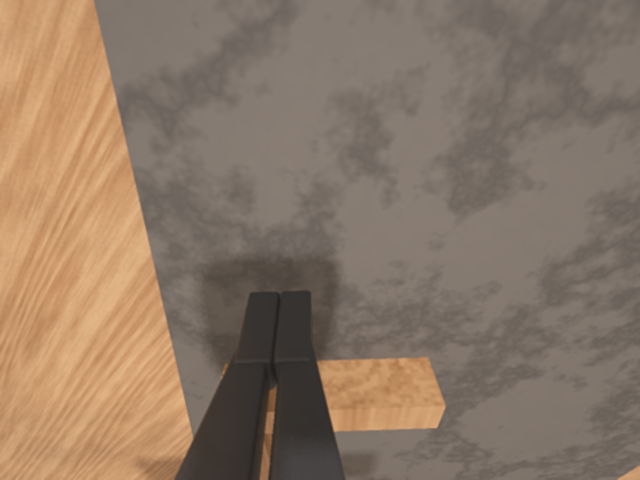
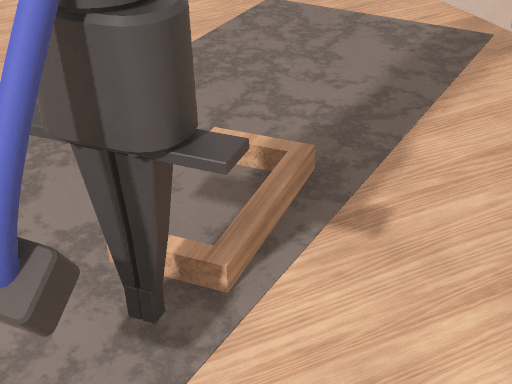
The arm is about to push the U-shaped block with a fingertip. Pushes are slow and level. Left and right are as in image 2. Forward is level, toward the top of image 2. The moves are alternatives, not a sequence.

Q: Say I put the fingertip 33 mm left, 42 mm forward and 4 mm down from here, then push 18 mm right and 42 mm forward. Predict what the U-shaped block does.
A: It slides, and turns clockwise by about 10° (seen from above).

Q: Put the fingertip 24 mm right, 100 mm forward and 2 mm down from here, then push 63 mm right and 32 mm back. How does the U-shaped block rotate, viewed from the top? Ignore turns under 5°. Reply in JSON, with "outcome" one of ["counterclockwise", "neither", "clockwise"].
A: {"outcome": "counterclockwise"}

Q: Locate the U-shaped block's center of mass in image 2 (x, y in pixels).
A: (239, 202)

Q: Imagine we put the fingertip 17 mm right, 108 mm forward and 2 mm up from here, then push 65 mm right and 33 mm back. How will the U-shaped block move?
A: It slides, and turns counterclockwise by about 15° (seen from above).

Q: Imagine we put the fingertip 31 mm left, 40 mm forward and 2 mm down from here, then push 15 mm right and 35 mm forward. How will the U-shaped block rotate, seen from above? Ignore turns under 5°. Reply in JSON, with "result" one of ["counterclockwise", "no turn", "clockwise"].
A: {"result": "clockwise"}

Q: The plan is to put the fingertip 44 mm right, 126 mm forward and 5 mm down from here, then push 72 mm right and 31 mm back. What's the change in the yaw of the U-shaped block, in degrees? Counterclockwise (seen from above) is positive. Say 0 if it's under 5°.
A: -24

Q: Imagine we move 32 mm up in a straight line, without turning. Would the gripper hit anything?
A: No.

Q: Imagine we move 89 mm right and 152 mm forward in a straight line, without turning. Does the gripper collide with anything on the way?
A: Yes
